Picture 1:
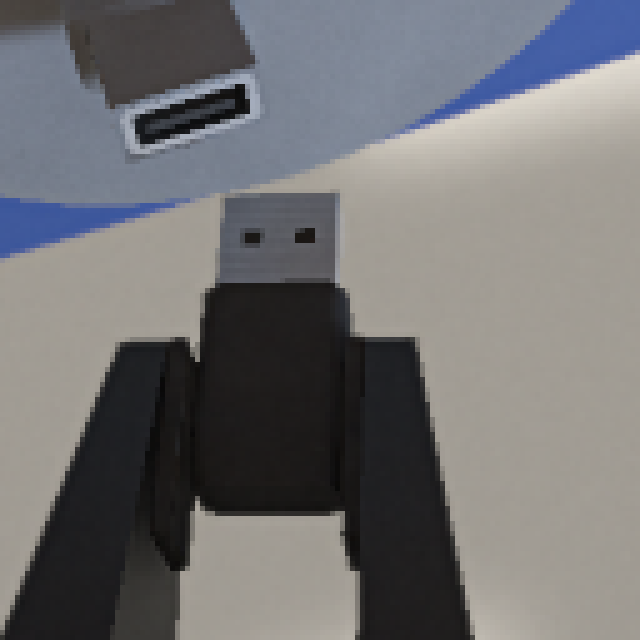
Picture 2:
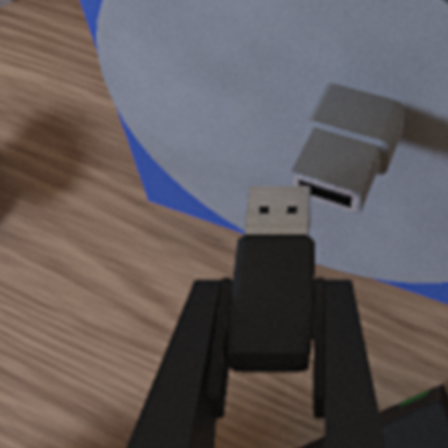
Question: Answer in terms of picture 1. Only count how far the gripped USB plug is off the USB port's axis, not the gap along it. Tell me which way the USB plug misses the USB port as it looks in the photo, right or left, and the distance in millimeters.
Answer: Right, 5.2 millimeters
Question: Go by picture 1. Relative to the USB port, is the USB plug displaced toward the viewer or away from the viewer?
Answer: Away from the viewer
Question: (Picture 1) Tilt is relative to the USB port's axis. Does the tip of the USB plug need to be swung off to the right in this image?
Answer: No.
